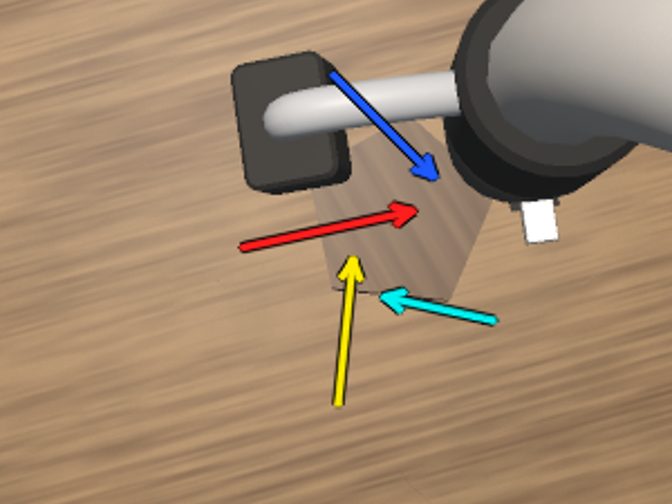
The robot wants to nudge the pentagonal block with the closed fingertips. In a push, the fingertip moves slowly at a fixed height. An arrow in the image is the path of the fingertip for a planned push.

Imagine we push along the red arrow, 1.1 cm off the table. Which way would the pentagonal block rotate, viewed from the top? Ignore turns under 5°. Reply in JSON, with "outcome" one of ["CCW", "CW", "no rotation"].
{"outcome": "no rotation"}

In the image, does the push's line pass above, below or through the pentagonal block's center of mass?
Through it

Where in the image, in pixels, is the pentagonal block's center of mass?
[398, 215]

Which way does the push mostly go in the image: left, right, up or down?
right

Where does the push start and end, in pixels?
From [242, 247] to [412, 211]
